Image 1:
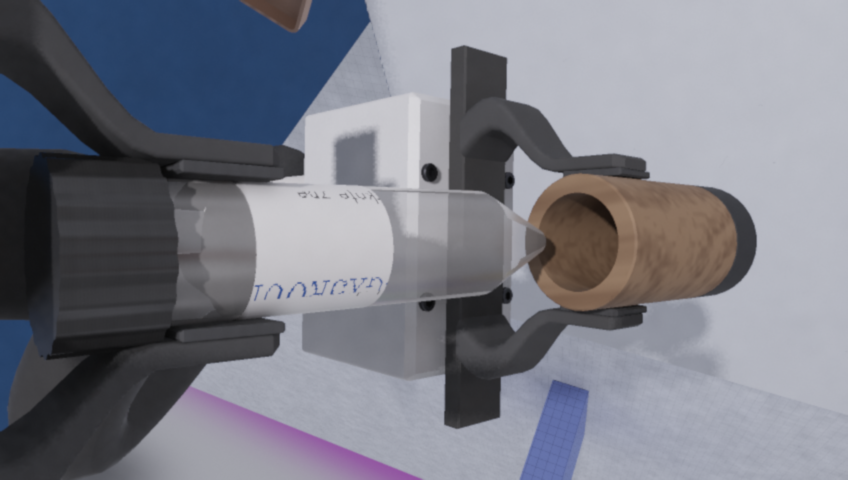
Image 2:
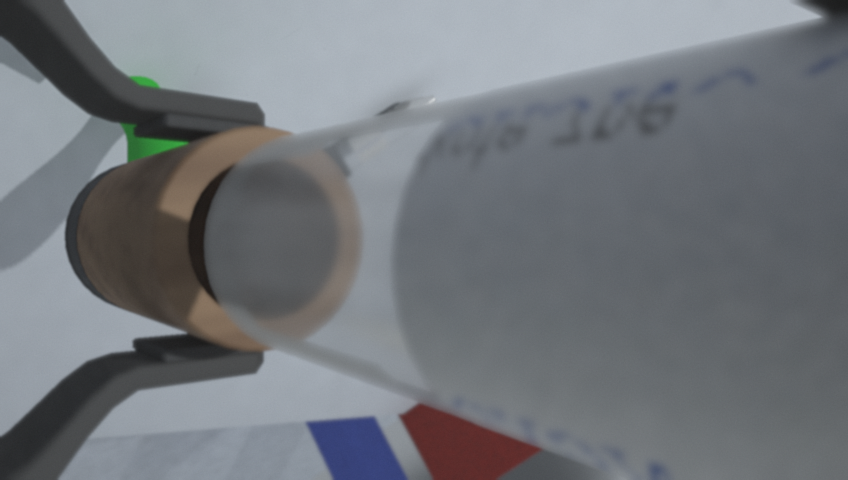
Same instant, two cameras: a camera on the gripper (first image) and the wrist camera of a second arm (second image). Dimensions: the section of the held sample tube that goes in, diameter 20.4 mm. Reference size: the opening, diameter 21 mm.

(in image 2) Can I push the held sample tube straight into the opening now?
Not yet. Move the held sample tube 6.5 mm away from the camera. Then push it straight in.
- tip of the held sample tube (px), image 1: [536, 241]
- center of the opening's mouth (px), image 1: [575, 242]
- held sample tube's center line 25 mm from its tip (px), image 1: [448, 243]
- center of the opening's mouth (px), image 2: [269, 239]
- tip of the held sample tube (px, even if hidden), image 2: [236, 238]
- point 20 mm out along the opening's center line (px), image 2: [353, 240]
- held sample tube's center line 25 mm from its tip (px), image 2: [349, 246]
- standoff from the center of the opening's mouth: 4.9 mm
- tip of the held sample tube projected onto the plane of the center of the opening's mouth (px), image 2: [220, 238]
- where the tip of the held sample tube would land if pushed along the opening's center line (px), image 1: [551, 241]
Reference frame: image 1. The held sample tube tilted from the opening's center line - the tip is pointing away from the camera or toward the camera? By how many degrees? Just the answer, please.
0 degrees
